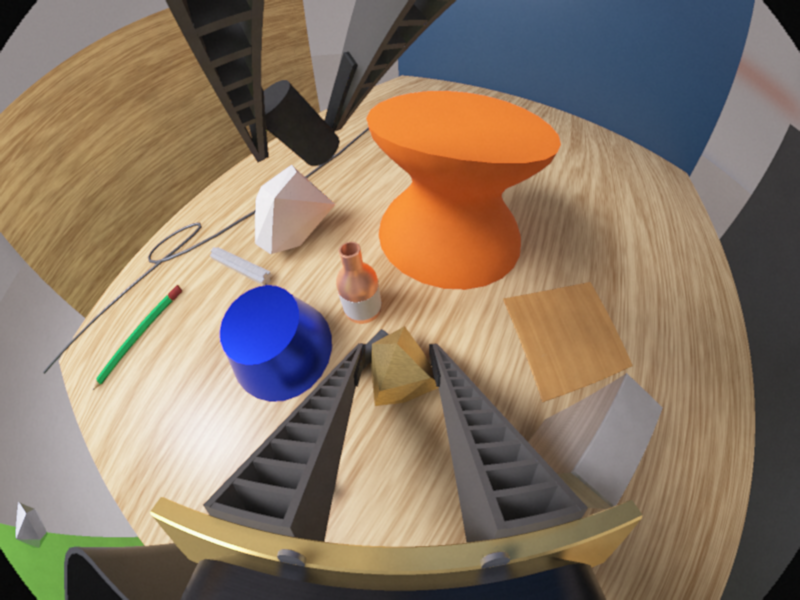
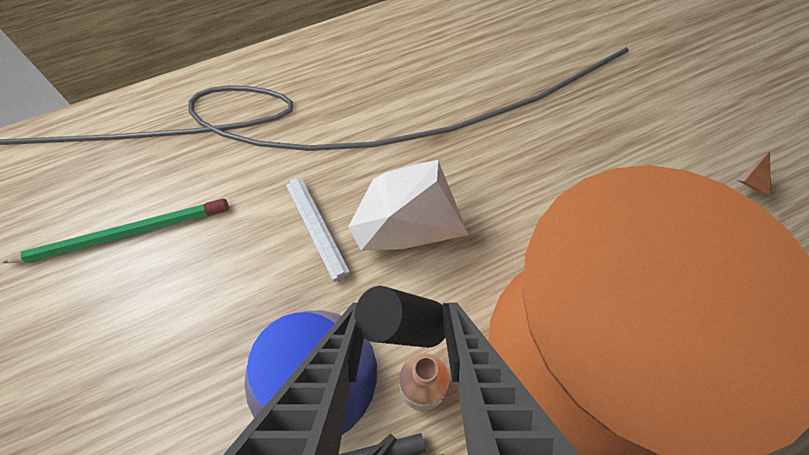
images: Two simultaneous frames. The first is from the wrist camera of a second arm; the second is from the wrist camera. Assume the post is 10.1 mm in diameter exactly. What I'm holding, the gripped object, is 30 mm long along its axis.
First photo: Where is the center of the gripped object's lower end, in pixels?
[322, 149]
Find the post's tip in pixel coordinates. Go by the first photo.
[349, 249]
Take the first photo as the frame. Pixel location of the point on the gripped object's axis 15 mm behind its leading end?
[297, 125]
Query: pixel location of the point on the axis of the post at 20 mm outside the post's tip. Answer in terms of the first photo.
[342, 215]
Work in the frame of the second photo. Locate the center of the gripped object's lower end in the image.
[428, 323]
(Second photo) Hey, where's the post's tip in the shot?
[426, 368]
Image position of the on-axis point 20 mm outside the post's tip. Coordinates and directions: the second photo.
[427, 358]
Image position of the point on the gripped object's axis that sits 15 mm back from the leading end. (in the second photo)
[405, 318]
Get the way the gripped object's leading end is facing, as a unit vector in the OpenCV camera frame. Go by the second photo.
[0.48, 0.25, 0.84]
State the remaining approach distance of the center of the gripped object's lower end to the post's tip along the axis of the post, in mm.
48.4 mm
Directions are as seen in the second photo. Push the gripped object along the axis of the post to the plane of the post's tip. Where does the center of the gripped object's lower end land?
[424, 355]
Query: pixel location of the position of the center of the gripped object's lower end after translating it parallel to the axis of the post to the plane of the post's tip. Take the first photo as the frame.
[343, 243]
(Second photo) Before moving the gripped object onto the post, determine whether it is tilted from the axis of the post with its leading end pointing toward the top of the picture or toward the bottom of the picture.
Up
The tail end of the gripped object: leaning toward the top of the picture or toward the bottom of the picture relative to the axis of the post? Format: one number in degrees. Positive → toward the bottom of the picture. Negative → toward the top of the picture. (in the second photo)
8
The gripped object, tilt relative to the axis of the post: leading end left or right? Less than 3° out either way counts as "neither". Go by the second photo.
Right
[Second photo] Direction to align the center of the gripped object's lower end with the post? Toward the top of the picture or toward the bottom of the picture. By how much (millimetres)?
5.1 mm down
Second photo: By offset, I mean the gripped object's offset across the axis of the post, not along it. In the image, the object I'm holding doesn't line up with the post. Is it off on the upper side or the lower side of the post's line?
upper
